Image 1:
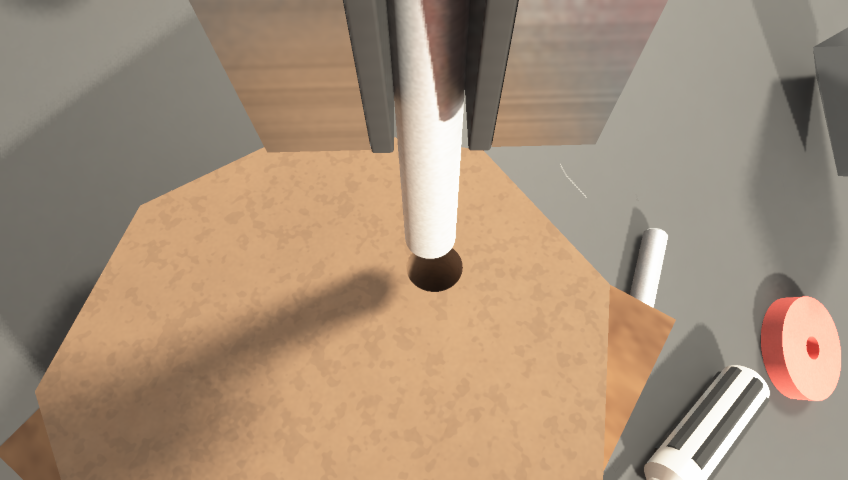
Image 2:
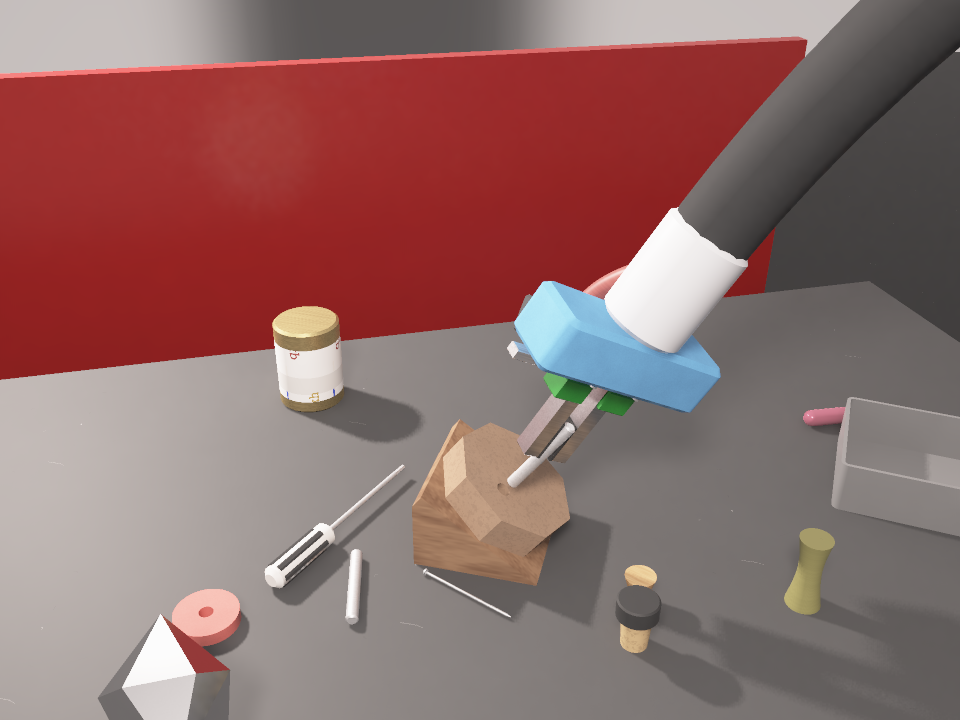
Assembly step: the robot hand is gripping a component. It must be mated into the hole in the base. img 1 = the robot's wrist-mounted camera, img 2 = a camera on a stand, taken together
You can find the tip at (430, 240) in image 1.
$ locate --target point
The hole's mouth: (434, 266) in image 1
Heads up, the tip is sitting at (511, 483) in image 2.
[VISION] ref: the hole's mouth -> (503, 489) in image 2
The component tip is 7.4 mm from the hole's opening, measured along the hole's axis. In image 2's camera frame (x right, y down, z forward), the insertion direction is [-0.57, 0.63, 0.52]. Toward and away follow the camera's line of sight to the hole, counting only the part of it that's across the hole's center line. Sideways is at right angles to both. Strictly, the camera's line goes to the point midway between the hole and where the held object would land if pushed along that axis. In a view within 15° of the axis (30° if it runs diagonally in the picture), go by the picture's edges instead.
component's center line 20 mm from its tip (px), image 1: (429, 154)
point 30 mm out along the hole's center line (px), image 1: (434, 143)
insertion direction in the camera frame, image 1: [0.02, 0.52, 0.85]
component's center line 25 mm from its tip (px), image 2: (535, 460)
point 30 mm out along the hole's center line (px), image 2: (532, 461)
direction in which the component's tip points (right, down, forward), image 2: [-0.57, 0.63, 0.52]
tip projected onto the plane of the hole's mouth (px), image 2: (504, 490)
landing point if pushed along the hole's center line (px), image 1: (430, 264)
